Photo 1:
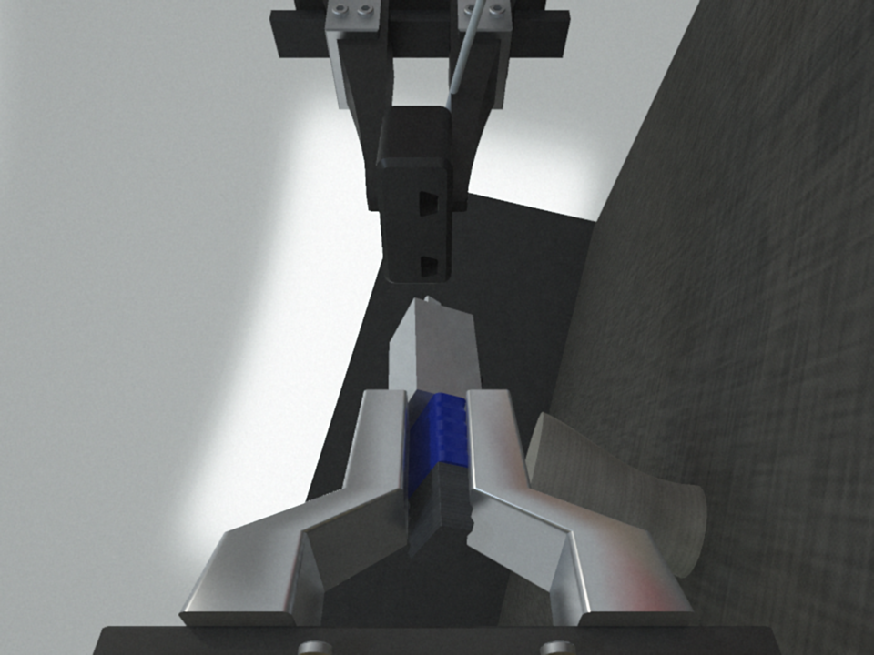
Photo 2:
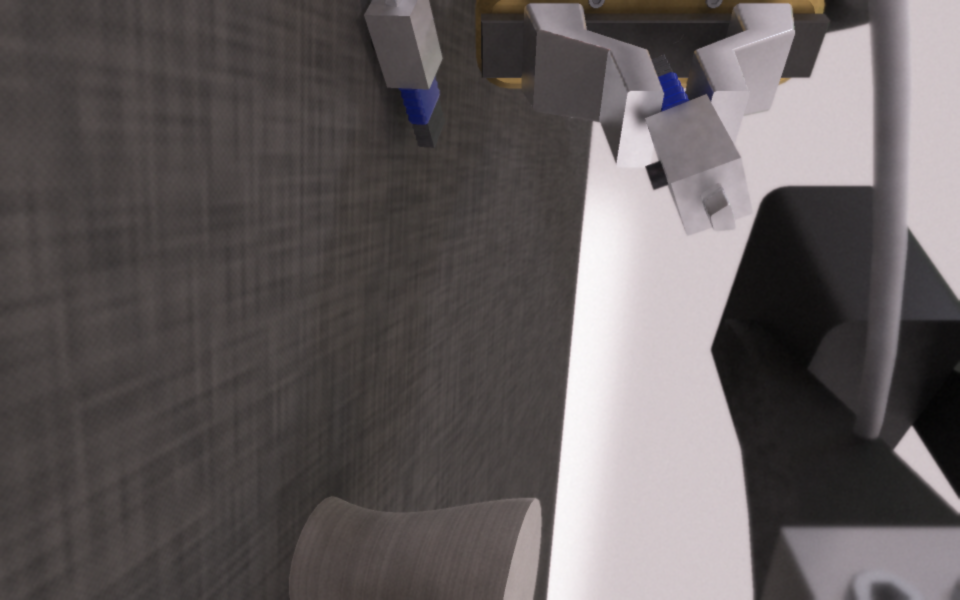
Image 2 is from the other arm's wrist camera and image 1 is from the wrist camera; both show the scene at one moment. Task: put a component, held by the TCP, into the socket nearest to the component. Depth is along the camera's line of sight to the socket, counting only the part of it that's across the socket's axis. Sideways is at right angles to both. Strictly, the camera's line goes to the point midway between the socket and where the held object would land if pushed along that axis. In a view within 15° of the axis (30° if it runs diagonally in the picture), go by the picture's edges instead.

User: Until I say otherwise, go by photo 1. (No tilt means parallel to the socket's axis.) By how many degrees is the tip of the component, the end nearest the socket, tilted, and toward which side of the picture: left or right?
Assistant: 2° to the left
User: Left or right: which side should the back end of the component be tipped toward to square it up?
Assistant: Left
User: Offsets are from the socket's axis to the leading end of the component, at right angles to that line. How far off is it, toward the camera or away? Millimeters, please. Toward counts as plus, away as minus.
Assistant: +6.7 mm
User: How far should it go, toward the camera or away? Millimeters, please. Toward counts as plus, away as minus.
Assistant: -6.7 mm
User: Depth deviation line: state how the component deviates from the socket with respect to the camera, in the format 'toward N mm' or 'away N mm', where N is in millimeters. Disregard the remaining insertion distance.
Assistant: toward 6.7 mm
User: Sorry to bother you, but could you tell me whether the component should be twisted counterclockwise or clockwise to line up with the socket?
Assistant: Counterclockwise
